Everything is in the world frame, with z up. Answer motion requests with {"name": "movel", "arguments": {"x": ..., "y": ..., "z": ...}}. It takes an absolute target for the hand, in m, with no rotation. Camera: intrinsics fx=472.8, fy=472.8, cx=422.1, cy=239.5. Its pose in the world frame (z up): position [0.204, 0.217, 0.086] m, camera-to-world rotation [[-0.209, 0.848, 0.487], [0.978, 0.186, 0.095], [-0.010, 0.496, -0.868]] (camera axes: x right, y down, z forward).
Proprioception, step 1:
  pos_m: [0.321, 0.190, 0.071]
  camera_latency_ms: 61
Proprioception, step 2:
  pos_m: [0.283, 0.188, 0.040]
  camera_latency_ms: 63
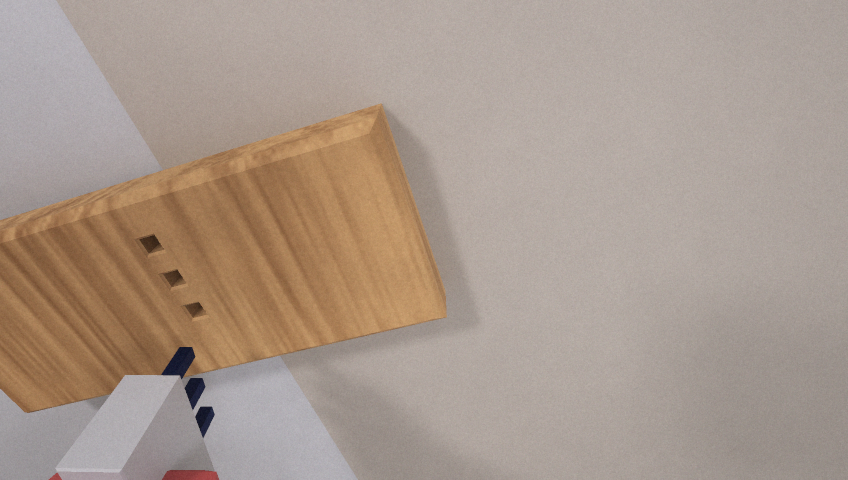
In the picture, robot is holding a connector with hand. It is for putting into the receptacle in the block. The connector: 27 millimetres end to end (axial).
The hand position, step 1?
[0.321, 0.190, 0.071]
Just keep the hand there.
{"name": "movel", "arguments": {"x": 0.283, "y": 0.188, "z": 0.040}}
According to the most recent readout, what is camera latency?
63 ms
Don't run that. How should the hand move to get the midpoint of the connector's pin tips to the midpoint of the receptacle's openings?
{"name": "movel", "arguments": {"x": 0.267, "y": 0.180, "z": 0.031}}
